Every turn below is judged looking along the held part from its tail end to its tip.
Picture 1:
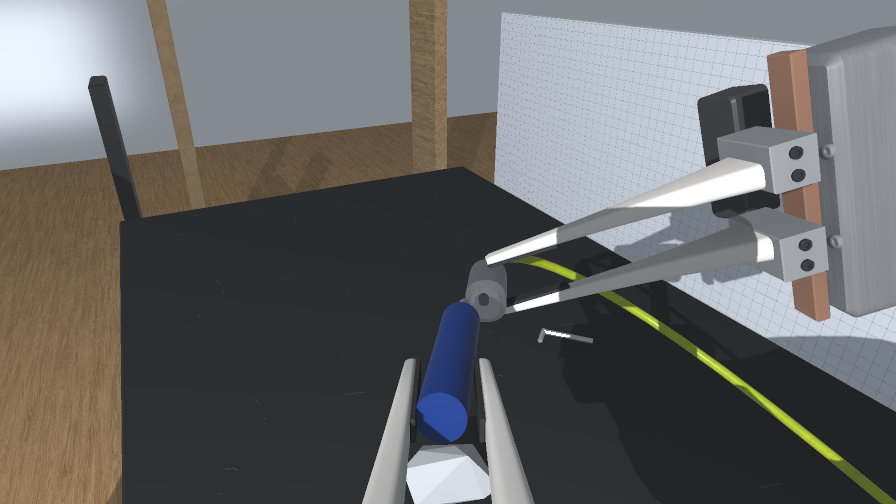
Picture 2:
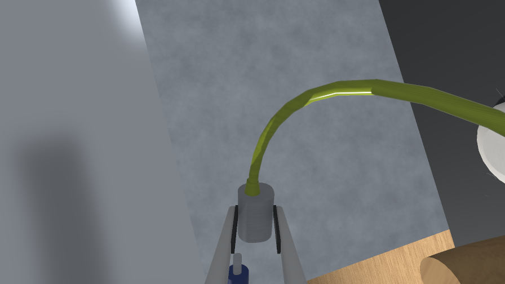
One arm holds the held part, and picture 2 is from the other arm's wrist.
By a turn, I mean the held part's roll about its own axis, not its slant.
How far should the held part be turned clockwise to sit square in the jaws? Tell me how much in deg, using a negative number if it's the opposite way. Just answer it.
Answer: 0
